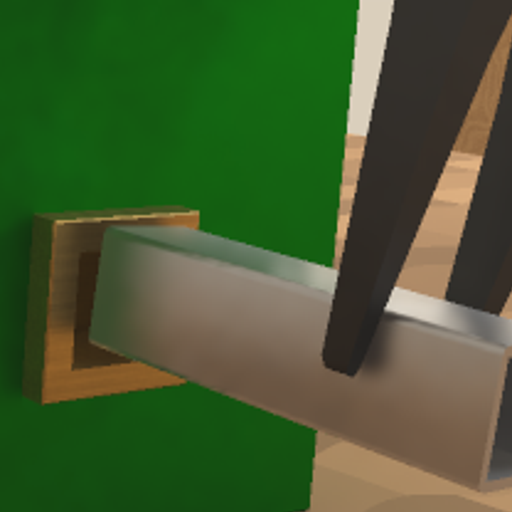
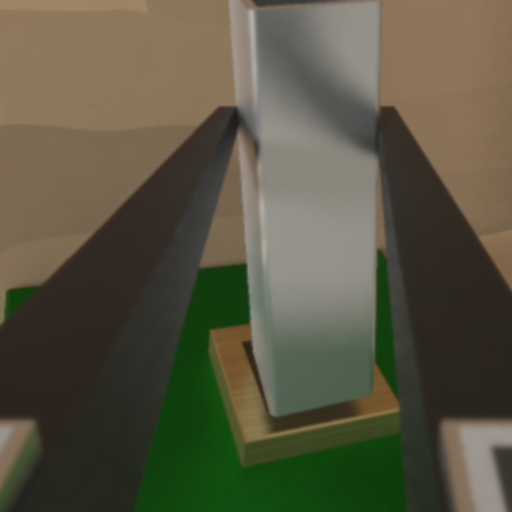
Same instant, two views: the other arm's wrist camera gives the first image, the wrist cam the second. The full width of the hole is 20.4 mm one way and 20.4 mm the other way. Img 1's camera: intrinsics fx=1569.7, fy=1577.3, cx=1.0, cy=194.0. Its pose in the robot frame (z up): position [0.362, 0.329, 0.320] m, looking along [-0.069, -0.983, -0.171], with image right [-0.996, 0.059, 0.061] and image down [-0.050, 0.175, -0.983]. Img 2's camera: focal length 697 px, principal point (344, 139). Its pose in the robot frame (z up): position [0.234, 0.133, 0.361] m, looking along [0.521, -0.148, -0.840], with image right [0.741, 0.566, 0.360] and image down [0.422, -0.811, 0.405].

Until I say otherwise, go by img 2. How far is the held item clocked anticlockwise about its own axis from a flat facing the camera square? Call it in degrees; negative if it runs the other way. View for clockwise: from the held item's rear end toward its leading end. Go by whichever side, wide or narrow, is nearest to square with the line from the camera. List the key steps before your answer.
Across its leading end, its midline runs from (260, 379) to (359, 358)
Square to the camera, that would run from (260, 371) to (361, 366)
So it's rolled about 13° anticlockwise
Answer: 13
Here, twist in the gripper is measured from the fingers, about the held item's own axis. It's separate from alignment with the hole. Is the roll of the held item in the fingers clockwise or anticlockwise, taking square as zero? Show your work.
Across its leading end, its midline runs from (260, 379) to (359, 358)
Square in the fingers, that would run from (260, 368) to (362, 368)
So it's rolled about 17° anticlockwise
Answer: Anticlockwise
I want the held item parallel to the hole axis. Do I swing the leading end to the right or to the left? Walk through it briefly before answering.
Leading end at (311, 368)
50 mm back along its center line: (305, 136)
If it were straight, that would be at (341, 136)
The difference has a component of 36.0 px to the left
At about 5.96 px/mm, that's 36.0 / 5.96 = 6.0 mm
Its rear end leans asin(6.0 / 50) = 7° that way, so its leading end points to the right
Answer: Left
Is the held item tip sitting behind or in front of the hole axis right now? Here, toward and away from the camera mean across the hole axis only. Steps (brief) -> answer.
Img 2: leading end at (311, 368), hole at (301, 366)
Img 1: leading end at (138, 284), hole at (123, 306)
Let g be the gap along the axis, d the offset away from img 2's camera, and s the offset to the right in img 2
s ≈ 1.9 mm
In img 2 it looks -0.2 mm out along the axis: 0.75 g + 0.66 d - 0.01 s = -0.2
In img 1 it looks -4.4 mm across the axis (down is positive): 1.0 d - 0.04 s = -4.4
Solving: g = 3.6 mm, d = -4.3 mm
Answer: In front
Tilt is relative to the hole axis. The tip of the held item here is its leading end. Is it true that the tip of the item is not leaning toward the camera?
Yes
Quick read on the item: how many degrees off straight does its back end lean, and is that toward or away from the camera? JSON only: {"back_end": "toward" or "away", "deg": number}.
{"back_end": "toward", "deg": 2}
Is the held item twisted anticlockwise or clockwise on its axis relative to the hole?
Clockwise
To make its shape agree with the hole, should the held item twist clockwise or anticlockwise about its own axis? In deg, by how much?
4° anticlockwise
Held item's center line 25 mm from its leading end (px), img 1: (251, 321)
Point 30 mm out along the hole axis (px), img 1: (241, 352)
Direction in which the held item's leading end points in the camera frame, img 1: [-0.64, -0.19, 0.74]
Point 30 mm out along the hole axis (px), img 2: (317, 240)
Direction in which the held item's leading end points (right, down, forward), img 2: [0.00, 0.91, 0.41]
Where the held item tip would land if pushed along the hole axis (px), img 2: (309, 382)
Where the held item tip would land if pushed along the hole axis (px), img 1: (125, 279)
